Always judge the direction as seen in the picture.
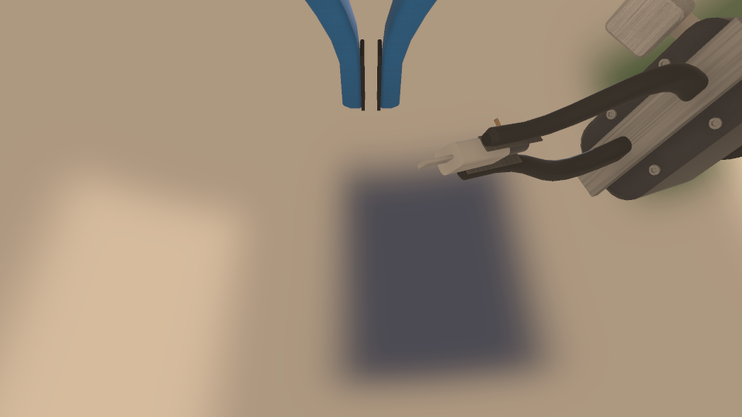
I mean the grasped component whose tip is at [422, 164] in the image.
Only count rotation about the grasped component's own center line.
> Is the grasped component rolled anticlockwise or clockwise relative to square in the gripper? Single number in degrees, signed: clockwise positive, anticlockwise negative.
13.9
